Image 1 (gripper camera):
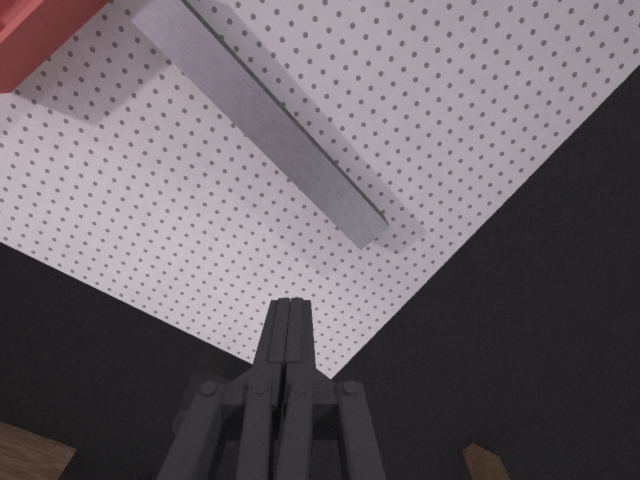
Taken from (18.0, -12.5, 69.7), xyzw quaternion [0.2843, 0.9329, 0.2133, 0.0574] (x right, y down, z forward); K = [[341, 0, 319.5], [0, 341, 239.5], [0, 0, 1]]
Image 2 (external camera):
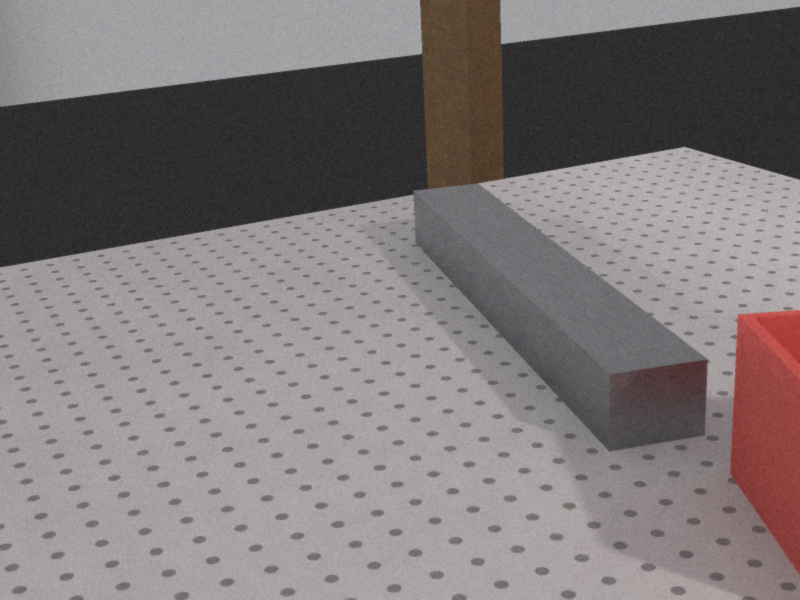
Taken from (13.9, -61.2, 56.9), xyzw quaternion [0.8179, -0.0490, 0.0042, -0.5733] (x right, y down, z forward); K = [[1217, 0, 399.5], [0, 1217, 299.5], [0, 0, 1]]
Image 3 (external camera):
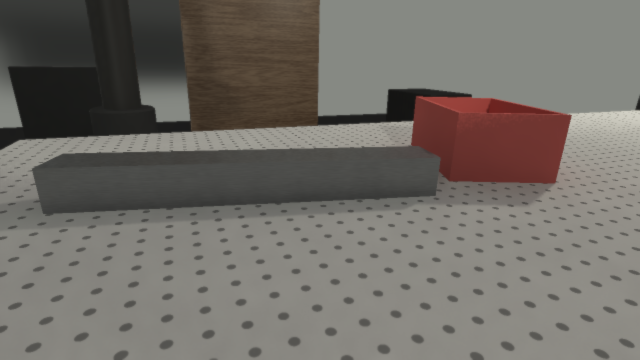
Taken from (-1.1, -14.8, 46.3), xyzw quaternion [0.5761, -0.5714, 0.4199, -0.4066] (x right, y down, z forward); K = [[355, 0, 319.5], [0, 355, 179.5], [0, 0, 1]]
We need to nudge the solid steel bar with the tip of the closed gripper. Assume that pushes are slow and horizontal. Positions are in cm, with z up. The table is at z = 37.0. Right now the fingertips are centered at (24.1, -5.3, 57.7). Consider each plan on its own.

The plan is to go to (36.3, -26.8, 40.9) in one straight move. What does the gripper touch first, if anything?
The tray

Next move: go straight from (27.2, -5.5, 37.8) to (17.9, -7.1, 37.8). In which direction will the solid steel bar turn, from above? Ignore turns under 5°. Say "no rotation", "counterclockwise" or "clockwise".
counterclockwise

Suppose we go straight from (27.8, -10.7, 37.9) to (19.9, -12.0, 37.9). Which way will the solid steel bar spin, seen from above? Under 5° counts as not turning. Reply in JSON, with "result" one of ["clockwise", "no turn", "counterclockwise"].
{"result": "clockwise"}
